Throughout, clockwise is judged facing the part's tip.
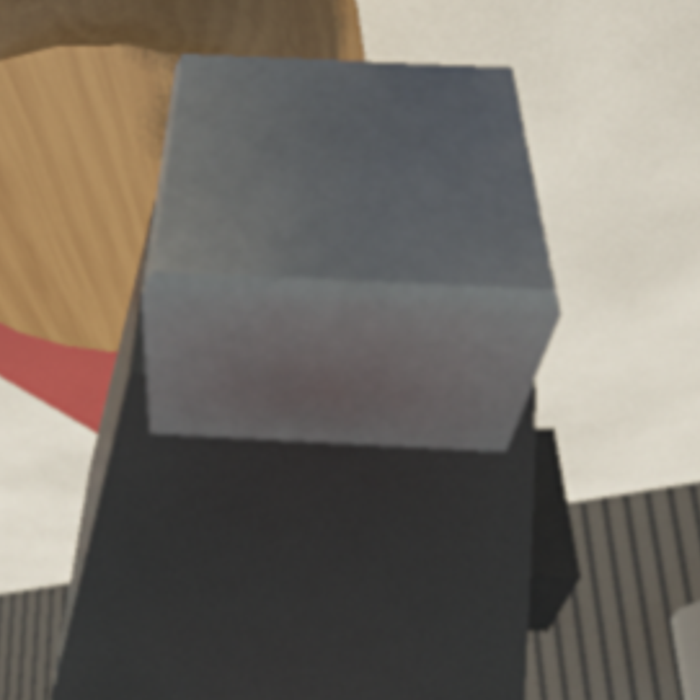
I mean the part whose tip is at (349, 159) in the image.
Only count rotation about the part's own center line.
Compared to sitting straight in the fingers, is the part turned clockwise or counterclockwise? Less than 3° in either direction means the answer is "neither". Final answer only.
clockwise
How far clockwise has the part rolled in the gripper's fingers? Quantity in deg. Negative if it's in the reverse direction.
4
